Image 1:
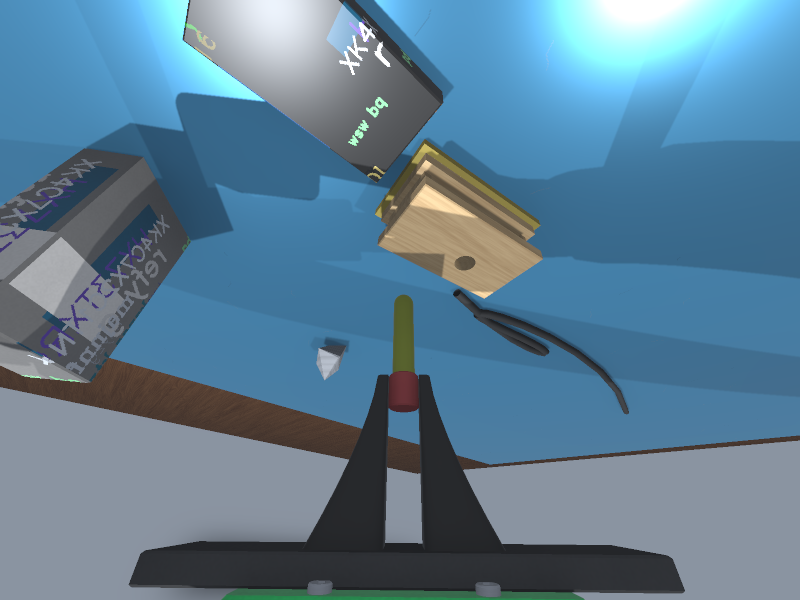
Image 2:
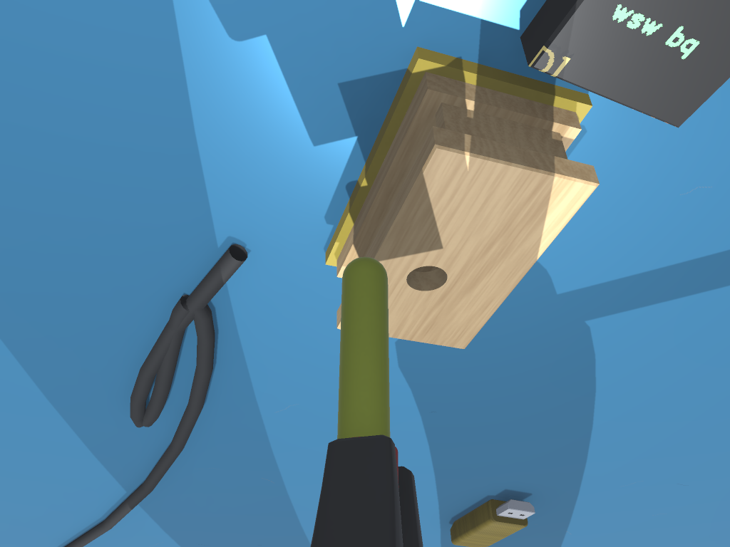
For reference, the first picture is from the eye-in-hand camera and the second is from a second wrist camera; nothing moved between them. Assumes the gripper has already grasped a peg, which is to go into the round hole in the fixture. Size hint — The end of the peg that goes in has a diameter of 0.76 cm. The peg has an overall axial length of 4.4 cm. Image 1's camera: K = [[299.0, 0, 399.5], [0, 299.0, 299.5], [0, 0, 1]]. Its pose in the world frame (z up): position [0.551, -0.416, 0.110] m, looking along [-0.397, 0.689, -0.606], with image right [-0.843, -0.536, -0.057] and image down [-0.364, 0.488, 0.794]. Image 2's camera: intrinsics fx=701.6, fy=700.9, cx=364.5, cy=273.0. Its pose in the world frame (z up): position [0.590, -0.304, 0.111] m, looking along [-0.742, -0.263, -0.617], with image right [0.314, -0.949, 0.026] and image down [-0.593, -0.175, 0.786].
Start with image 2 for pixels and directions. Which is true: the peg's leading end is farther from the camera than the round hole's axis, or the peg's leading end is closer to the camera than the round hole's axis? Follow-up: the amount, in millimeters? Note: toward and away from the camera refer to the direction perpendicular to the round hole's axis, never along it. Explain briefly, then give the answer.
Image 2: leading end at (365, 261), round hole at (426, 278)
Image 1: leading end at (403, 296), round hole at (464, 263)
Let g be the gap along the axis, d the offset away from image 2's camera, and s the offset to the right in image 2
s ≈ -11.1 mm
In image 2 it looks -4.0 mm out along the axis: 0.79 g + 0.61 d + 0.03 s = -4.0
In image 1 it looks -25.0 mm across the axis (right is positive): 0.92 d + 0.39 s = -25.0
Solving: g = 12.7 mm, d = -22.5 mm
Answer: Closer, 22.5 mm
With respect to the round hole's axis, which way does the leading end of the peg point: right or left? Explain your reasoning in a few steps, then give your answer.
Leading end at (365, 261)
30 mm back along its center line: (363, 429)
If it were straight, that would be at (370, 424)
The difference has a component of 7.9 px left
At about 6.96 px/mm, that's 7.9 / 6.96 = 1.1 mm
Its rear end leans asin(1.1 / 30) = 2° that way, so its leading end points right
Answer: Right
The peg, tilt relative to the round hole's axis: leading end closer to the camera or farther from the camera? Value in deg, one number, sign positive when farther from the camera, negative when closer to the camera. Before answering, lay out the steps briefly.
If it were straight, the peg would be seen about 51° from end-on
It's seen about 54° from end-on
Its rear end leans 54 - 51 = 3° farther from the camera, so its leading end points closer to the camera
Answer: -3
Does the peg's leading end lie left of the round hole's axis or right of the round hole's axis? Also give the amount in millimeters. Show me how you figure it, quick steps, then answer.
Leading end at (365, 261), round hole at (426, 278)
Gap along the axis ≈ 12.5 mm
Pushed straight in, it lands at (363, 207)
Its miss has a component of 58.1 px left
Scale that way ≈ 5.21 px/mm
Offset = 58.1 / 5.21 = 11.2 mm
Answer: Left, 11.2 mm
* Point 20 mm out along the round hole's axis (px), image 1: (468, 303)
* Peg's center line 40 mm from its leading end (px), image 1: (403, 397)
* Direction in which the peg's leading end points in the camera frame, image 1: [0.01, -0.82, 0.57]
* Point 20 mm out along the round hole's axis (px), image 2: (435, 363)
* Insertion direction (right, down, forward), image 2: [-0.03, -0.79, 0.62]
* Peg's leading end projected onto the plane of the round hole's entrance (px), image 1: (405, 273)
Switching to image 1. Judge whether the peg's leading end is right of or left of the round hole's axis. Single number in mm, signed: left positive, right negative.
24.6
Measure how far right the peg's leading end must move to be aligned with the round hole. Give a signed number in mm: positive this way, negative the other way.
24.6
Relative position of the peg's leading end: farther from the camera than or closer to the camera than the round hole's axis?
Farther
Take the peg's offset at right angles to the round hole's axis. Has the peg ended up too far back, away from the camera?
Yes
